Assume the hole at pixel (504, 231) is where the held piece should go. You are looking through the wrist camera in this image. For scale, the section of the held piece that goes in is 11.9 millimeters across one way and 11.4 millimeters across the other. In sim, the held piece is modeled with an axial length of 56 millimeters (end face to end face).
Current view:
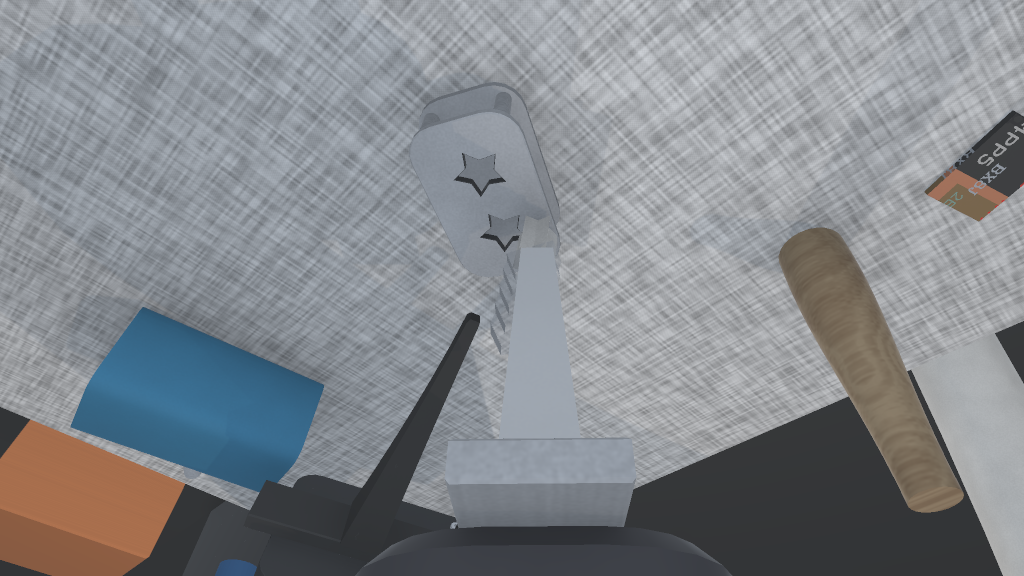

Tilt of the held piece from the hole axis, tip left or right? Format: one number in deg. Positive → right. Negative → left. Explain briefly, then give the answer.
Tip at [538, 229]
10 mm back along its center line: [535, 245]
If it were straight, that would be at [537, 249]
The difference has a component of 2.1 px left
At about 3.36 px/mm, that's 2.1 / 3.36 = 0.6 mm
Its back end leans asin(0.6 / 10) = 3° that way, so its tip points right
Final answer: 3

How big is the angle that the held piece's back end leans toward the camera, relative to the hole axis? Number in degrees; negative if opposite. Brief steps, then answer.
If it were straight, the held piece would be seen about 37° from end-on
It's seen about 27° from end-on
Its back end leans 37 - 27 = 10° toward the camera, so its tip points away from the camera
Final answer: 10

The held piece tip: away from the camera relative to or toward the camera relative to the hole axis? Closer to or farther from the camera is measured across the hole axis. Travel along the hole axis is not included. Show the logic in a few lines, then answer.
Tip at [538, 229], hole at [504, 231]
Gap along the axis ≈ 2.4 mm
Pushed straight in, it lands at [538, 225]
Its miss has a component of 8.8 px toward the camera
Scale that way ≈ 2.56 px/mm
Offset = 8.8 / 2.56 = 3.4 mm
Final answer: toward

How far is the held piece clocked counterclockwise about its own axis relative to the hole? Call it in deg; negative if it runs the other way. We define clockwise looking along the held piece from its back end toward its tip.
3

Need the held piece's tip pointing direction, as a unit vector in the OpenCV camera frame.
[0.09, -0.53, 0.84]

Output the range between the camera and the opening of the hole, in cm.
19.4 cm

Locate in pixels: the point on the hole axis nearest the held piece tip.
[503, 236]
